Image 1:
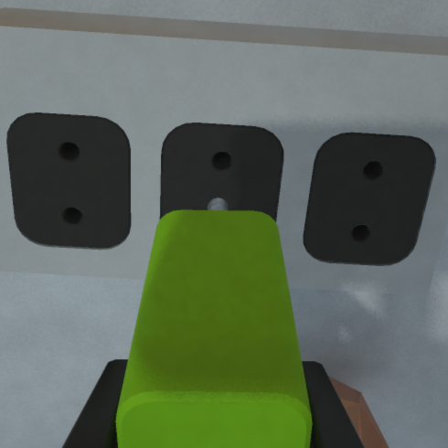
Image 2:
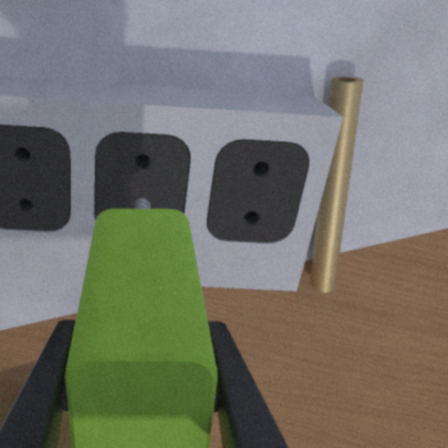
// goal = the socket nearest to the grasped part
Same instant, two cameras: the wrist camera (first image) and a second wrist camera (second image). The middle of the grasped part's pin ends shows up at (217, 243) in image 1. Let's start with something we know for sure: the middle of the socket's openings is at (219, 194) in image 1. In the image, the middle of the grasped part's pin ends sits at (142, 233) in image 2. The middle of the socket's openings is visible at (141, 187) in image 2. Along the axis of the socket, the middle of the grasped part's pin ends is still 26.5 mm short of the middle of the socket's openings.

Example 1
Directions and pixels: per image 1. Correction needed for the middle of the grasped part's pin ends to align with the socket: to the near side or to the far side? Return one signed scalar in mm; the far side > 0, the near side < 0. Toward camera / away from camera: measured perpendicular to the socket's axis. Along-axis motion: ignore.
+1.2

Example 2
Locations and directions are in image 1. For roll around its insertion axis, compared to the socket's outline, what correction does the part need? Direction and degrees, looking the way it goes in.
Clockwise 3°

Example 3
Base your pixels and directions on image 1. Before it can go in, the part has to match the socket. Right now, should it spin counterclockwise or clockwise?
clockwise
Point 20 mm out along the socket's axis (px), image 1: (219, 233)
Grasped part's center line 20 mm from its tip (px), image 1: (216, 300)
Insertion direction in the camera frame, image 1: [0.01, -0.42, 0.91]
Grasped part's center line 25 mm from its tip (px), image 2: (141, 292)
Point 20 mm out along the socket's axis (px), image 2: (140, 218)
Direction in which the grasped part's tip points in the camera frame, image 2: [0.00, -0.42, 0.91]
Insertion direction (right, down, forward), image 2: [0.00, -0.42, 0.91]
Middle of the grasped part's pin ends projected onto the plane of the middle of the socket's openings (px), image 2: (142, 191)
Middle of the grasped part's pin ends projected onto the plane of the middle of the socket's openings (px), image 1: (218, 190)
